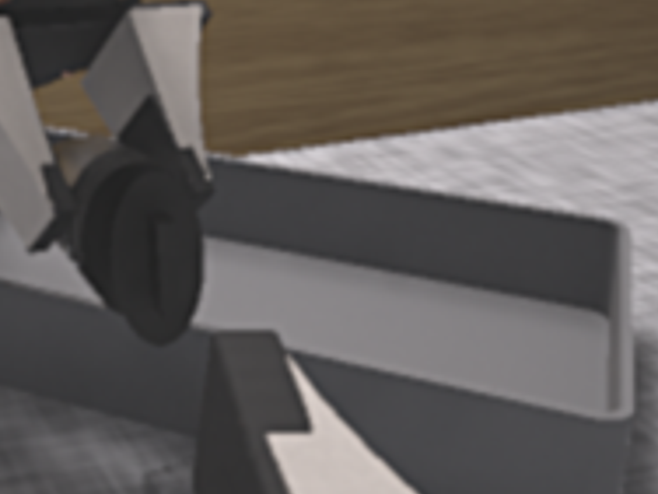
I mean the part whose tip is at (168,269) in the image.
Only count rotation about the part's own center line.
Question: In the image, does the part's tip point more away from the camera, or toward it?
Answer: Toward
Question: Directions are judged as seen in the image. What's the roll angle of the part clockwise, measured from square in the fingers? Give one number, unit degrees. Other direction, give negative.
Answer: -5
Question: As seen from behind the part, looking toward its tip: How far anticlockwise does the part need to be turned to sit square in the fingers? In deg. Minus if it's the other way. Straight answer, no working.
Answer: 5
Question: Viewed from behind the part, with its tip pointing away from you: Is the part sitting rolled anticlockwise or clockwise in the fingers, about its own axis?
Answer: Clockwise
